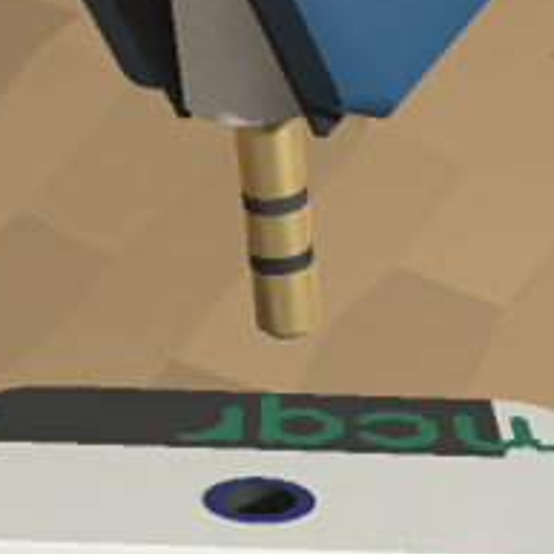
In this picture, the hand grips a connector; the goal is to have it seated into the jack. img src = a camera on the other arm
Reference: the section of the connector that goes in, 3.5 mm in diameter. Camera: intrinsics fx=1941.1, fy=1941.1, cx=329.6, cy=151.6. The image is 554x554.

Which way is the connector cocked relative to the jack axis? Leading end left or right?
Right

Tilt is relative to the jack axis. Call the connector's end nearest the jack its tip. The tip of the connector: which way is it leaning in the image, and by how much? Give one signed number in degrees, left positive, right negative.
-7°

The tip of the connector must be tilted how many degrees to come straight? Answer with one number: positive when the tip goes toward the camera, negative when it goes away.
+10°
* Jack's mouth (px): (259, 500)
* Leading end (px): (288, 328)
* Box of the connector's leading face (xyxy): [267, 317, 310, 339]
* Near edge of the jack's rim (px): (258, 516)
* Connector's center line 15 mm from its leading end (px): (262, 75)
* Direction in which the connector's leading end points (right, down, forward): [0.08, 0.91, 0.40]
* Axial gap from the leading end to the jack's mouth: 9.8 mm
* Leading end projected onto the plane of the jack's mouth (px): (282, 493)
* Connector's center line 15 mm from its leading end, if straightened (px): (299, 61)
